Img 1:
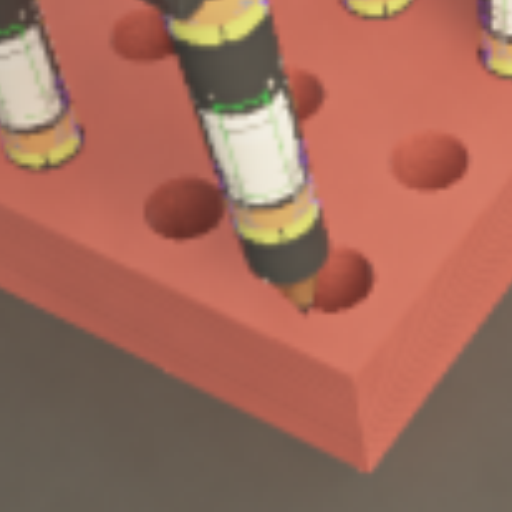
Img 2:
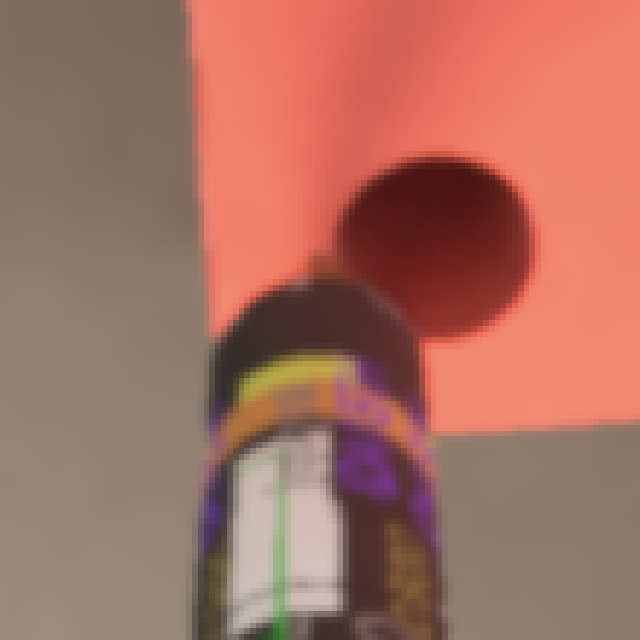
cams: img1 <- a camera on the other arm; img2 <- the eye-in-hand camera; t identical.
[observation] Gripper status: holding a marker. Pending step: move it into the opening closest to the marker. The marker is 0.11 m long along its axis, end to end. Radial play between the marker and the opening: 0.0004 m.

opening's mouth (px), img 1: (332, 278)
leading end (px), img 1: (305, 311)
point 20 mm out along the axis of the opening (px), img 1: (321, 212)
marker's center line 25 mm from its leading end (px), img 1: (283, 235)
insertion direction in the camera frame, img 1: [-0.01, 0.50, 0.87]
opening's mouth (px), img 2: (435, 251)
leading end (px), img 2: (317, 261)
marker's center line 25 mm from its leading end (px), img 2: (318, 401)
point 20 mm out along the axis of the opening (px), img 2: (466, 359)
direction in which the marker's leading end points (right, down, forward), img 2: [-0.02, -0.47, 0.88]
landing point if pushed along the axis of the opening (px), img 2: (317, 260)
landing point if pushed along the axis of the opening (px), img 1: (305, 311)
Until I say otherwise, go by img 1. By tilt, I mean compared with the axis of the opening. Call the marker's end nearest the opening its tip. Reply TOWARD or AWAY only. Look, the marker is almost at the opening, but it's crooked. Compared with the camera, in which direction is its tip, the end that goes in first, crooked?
AWAY
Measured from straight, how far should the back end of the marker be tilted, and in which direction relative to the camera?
3°, away from the camera
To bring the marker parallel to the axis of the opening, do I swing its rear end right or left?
right
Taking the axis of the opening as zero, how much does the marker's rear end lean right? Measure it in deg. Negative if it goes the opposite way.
-3
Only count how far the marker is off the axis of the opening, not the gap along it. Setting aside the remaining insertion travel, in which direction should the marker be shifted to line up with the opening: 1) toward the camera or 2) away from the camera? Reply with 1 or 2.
2
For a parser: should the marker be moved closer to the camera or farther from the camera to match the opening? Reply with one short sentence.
It should be moved farther from the camera.
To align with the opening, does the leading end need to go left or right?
right
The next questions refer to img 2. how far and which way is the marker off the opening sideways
9.6 mm left
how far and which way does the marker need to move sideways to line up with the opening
9.6 mm right
